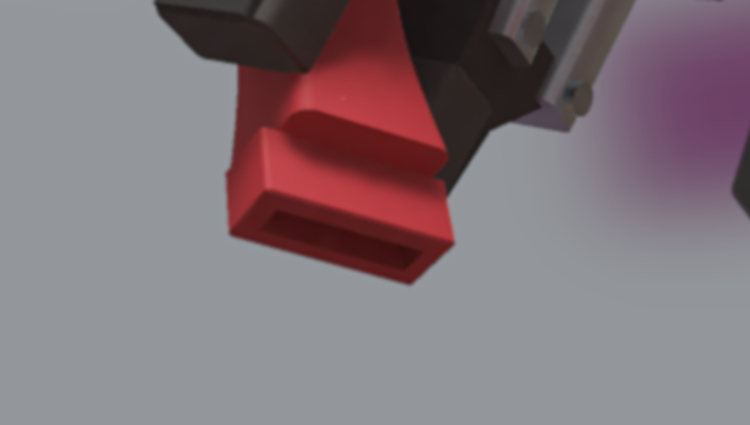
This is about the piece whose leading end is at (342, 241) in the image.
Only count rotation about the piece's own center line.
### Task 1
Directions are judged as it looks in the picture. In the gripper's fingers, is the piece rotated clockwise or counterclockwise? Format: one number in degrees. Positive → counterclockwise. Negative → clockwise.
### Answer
+30.9
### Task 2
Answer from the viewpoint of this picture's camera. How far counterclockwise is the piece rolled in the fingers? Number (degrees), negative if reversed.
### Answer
+30.9
